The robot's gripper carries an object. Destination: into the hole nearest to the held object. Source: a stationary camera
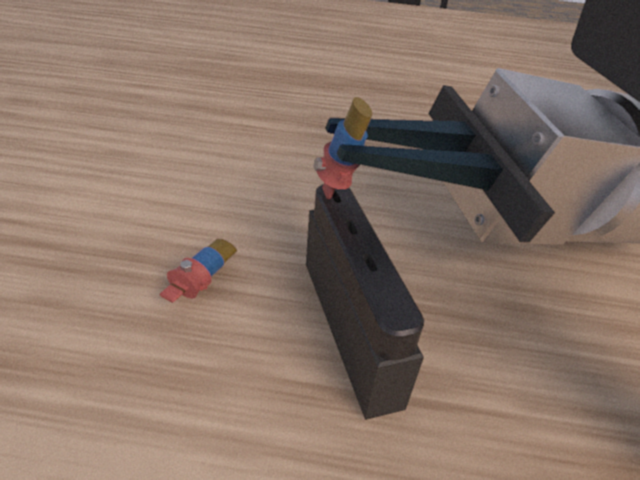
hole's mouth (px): [335, 196]

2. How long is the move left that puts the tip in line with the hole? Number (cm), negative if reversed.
-0.4

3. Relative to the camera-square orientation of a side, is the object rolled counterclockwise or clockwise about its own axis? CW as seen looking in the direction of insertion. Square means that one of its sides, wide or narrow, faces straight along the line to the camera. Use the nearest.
counterclockwise
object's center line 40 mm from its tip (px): [362, 108]

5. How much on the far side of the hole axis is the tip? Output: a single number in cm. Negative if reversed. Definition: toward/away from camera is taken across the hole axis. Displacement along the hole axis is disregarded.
0.1
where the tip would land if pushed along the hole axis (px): [326, 194]
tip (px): [326, 192]
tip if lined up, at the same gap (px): [335, 195]
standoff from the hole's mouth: 0.1 cm
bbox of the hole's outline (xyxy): [329, 190, 341, 202]
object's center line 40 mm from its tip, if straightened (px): [334, 101]

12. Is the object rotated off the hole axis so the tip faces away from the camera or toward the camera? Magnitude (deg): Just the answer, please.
away, 1°
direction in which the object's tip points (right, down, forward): [-0.31, 0.69, 0.66]

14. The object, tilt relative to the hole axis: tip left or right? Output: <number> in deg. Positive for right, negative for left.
-14

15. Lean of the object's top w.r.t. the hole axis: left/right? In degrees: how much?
right, 14°
